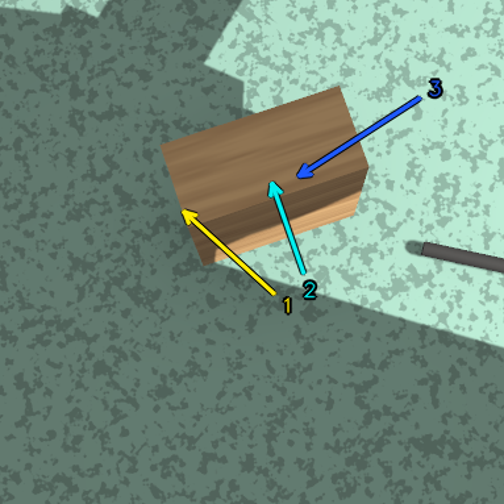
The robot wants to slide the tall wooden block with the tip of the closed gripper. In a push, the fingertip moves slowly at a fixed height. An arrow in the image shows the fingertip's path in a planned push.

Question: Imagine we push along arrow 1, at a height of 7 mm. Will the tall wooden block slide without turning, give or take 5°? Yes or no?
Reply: No
